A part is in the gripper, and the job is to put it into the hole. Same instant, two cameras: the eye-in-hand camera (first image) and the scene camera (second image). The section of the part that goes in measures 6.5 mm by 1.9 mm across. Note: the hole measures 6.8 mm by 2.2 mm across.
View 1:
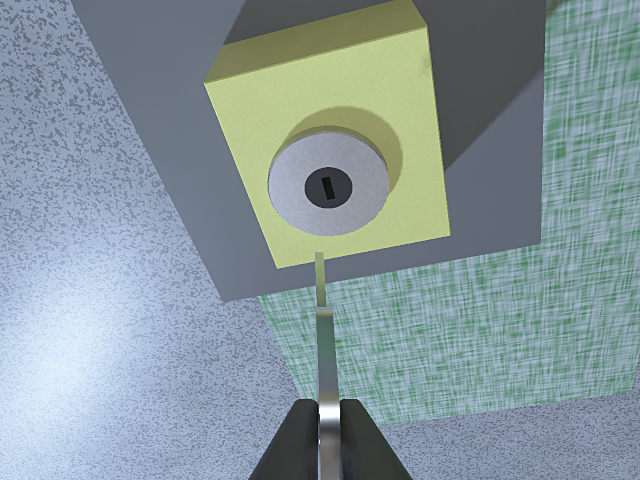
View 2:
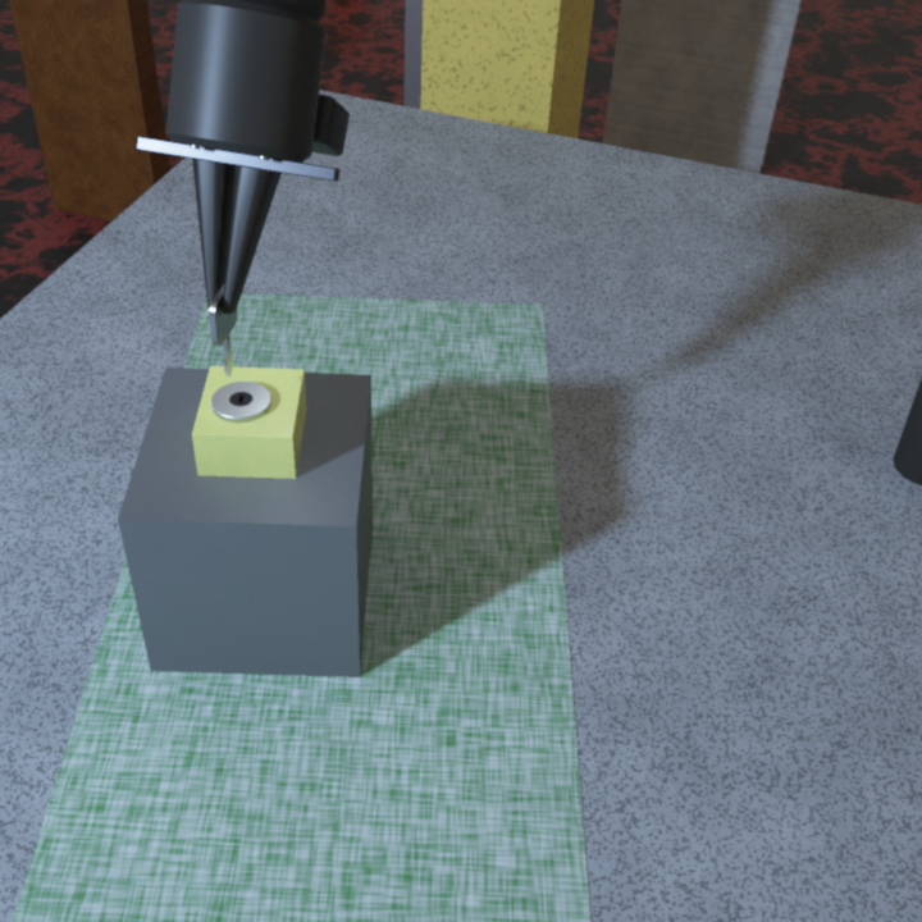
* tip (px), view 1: (318, 255)
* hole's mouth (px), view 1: (328, 188)
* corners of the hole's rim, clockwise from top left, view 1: (321, 178), (329, 176), (335, 198), (327, 200)
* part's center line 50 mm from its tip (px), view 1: (329, 460)
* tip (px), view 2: (228, 375)
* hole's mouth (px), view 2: (241, 399)
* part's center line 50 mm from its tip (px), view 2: (222, 295)
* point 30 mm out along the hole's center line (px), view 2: (236, 353)
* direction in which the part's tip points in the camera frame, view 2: [-0.07, 0.72, 0.69]
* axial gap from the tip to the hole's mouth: 19.7 mm
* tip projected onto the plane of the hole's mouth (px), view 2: (232, 405)
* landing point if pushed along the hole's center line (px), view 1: (318, 208)
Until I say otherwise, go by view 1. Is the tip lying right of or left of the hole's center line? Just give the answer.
left
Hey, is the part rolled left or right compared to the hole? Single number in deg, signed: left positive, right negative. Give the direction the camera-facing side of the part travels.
-14
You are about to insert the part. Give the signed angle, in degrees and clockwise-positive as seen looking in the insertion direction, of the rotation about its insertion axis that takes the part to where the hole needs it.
-14°
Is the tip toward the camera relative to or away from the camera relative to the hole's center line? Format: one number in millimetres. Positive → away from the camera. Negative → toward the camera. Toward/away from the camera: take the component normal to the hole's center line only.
6.2
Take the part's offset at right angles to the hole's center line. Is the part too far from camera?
Yes
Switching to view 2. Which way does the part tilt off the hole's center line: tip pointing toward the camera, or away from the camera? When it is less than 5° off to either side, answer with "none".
none
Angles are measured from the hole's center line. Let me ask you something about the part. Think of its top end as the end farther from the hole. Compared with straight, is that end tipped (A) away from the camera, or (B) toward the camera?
B
